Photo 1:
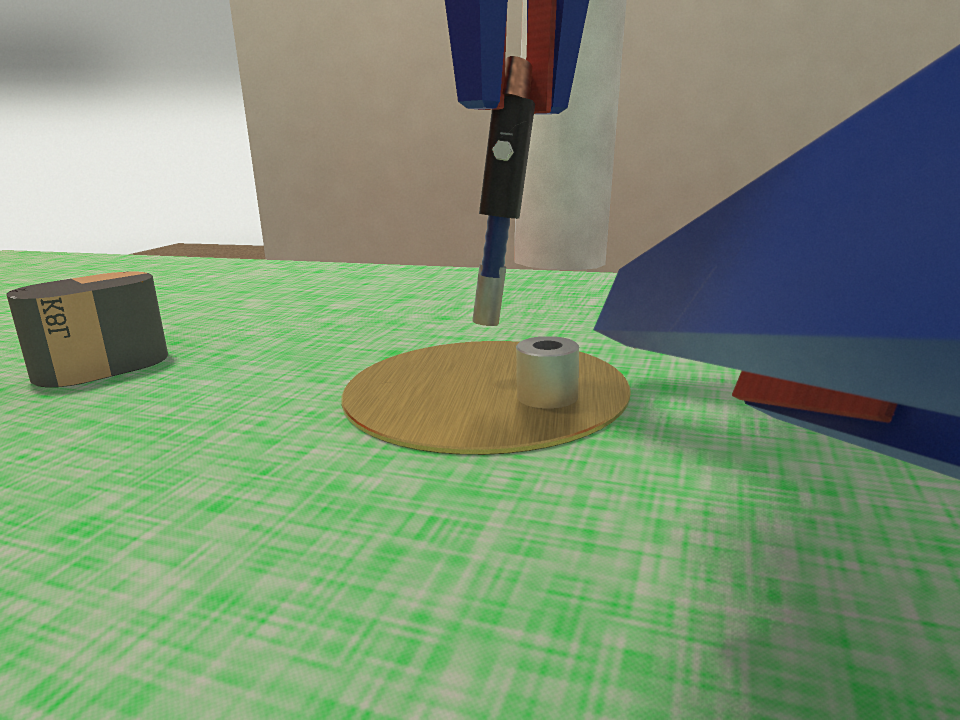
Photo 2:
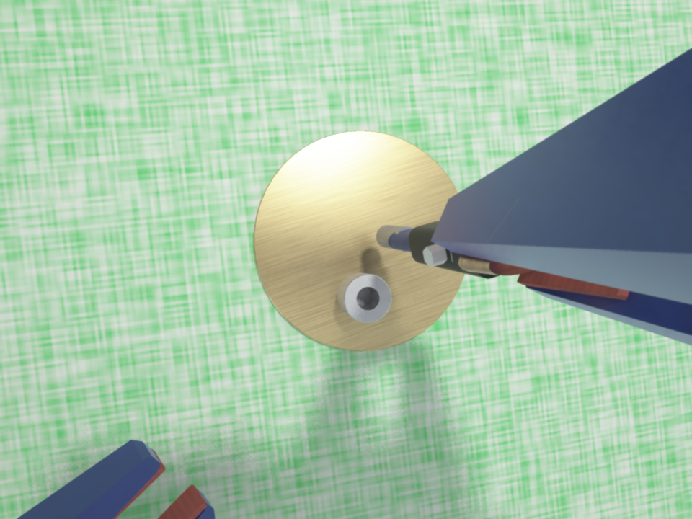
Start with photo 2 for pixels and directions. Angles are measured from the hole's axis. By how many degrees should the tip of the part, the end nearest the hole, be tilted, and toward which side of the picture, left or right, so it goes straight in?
9° to the right
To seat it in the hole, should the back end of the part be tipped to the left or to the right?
left
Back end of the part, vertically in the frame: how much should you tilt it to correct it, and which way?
6°, up
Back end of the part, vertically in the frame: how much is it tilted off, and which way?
6°, down
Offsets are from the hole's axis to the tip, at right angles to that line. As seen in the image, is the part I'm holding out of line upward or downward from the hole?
upward
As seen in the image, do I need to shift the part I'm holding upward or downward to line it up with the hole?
downward
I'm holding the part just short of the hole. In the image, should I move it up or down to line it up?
down
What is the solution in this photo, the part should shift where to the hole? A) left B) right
A
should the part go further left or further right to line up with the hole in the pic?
further left
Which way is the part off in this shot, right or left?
It's off to the right.
